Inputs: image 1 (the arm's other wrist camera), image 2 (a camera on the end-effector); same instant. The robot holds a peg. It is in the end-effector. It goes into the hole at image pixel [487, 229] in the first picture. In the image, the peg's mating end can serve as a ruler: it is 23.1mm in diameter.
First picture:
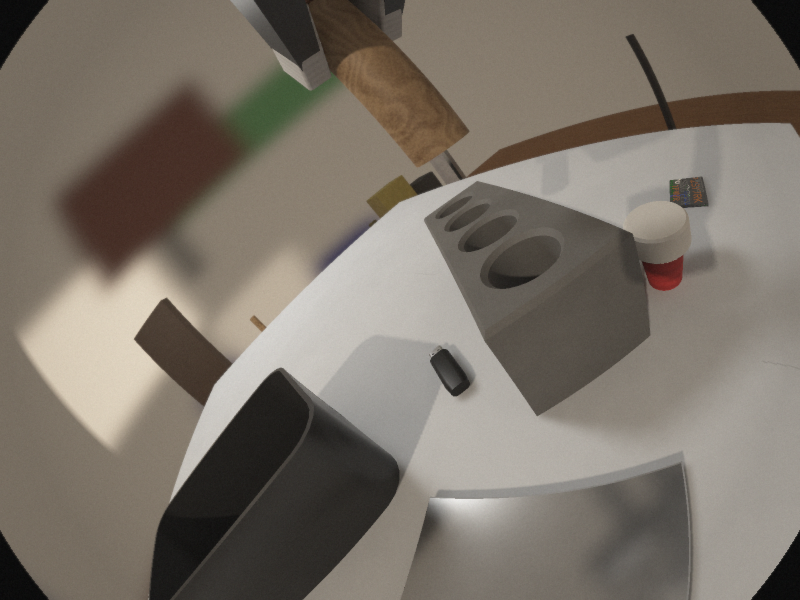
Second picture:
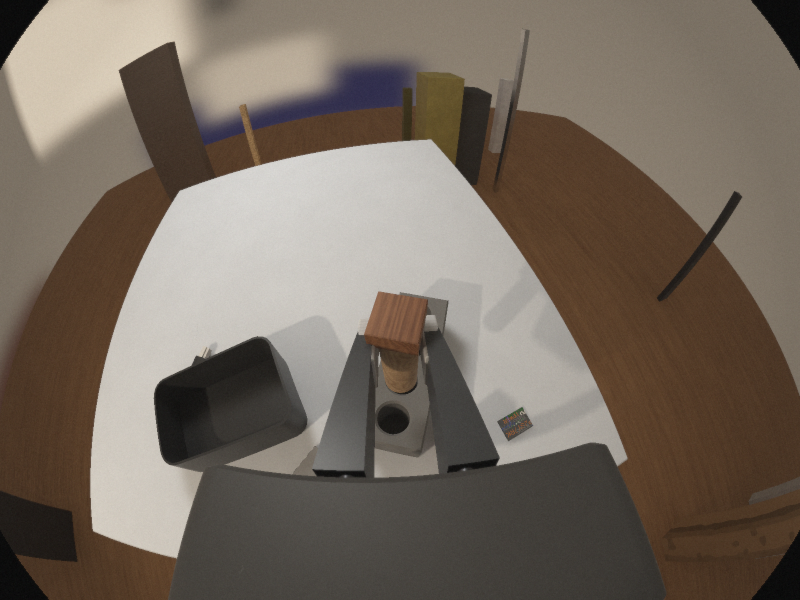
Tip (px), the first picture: (442, 148)
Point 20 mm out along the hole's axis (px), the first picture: (462, 191)
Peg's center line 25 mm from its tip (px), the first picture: (397, 94)
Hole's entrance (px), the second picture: (402, 379)
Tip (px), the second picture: (400, 377)
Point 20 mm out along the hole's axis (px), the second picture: (403, 370)
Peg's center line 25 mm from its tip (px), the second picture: (400, 364)
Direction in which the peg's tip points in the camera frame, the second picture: [0.02, 0.59, 0.81]
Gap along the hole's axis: 40 mm
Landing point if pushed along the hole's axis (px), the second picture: (400, 394)
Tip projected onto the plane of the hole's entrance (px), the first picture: (501, 236)

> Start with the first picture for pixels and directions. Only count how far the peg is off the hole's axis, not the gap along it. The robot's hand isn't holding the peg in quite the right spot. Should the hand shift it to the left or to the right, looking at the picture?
It should shift it to the left.

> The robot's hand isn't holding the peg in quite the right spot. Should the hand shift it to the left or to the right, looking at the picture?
It should shift it to the left.

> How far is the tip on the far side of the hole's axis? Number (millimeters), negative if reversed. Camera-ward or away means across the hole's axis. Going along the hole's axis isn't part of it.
-14

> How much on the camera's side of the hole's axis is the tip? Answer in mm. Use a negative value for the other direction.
14

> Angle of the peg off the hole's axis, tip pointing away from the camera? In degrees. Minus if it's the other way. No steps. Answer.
1.4

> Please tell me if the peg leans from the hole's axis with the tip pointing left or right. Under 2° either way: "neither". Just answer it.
neither
